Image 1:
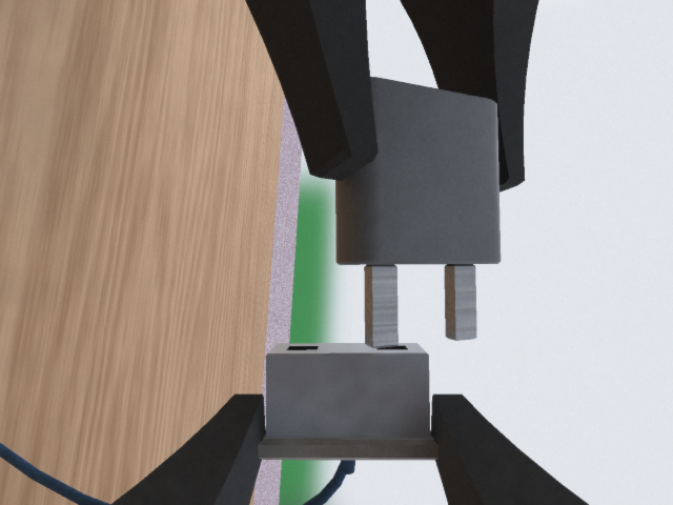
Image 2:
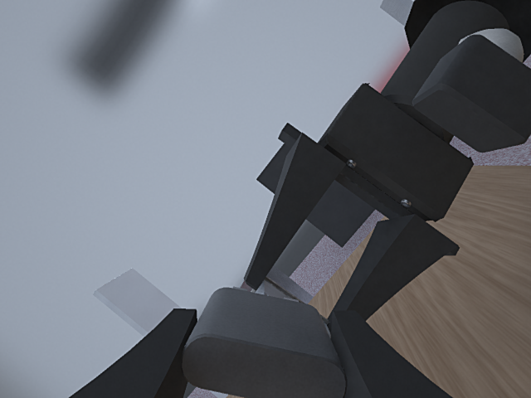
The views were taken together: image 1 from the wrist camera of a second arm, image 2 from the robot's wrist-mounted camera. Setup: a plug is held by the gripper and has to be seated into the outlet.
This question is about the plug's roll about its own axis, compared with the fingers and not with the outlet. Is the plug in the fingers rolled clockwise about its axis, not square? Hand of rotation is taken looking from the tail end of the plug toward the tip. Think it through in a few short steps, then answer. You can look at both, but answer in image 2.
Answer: Across its tip, its midline runs from (232, 290) to (297, 304)
Square in the fingers, that would run from (231, 297) to (297, 297)
So it's rolled about 11° clockwise
So: Yes
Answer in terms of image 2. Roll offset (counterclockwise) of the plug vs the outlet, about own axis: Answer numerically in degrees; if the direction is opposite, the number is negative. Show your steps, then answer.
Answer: Across its tip, its midline runs from (232, 290) to (297, 304)
Matched to the outlet, that would run from (237, 278) to (291, 316)
So it's rolled about 24° counterclockwise
So: 24
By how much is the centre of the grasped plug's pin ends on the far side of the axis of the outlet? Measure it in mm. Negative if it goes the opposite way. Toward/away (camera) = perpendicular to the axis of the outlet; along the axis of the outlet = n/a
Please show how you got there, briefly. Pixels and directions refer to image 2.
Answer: Image 2: tip at (264, 297), outlet at (290, 329)
Image 1: tip at (423, 342), outlet at (347, 347)
Let g be the gap along the axis, d the offset away from image 2's camera, and s the offset to the right in image 2
s ≈ -9.6 mm
In image 2 it looks -14.3 mm out along the axis: 0.41 g + 0.91 d + 0.07 s = -14.3
In image 1 it looks 1.1 mm out along the axis: 0.98 g + 0.14 d - 0.13 s = 1.1
Solving: g = 2.1 mm, d = -15.9 mm
So: -15.9
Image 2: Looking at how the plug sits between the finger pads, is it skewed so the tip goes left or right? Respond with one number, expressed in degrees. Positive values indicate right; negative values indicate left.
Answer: 0
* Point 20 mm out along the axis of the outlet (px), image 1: (346, 267)
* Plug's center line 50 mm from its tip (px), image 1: (419, 130)
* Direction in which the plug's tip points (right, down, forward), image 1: [0.01, 1.00, -0.04]
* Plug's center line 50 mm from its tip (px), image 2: (264, 358)
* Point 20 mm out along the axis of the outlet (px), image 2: (294, 353)
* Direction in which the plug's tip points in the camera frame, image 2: [0.00, -0.03, 1.00]
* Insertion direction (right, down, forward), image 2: [0.00, -0.03, 1.00]
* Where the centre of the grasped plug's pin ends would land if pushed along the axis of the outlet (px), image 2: (264, 295)
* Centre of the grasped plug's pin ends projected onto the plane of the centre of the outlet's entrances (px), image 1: (423, 352)
